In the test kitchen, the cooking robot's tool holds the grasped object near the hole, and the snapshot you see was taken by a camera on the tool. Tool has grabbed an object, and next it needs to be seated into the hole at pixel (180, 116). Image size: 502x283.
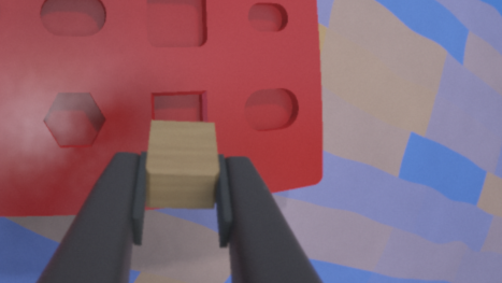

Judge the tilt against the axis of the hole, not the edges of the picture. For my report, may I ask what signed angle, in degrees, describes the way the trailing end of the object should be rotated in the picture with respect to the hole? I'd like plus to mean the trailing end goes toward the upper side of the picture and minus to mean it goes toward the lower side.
+28.8°
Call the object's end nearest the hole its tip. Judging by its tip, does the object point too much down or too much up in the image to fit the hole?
up
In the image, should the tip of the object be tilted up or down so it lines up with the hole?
down
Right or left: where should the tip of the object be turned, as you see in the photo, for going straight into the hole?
left
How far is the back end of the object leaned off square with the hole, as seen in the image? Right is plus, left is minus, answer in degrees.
-15.1°
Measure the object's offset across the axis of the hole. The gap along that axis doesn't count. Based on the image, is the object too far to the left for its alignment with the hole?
Yes
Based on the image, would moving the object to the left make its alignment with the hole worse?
Yes
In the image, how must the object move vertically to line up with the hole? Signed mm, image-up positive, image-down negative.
+1.2 mm
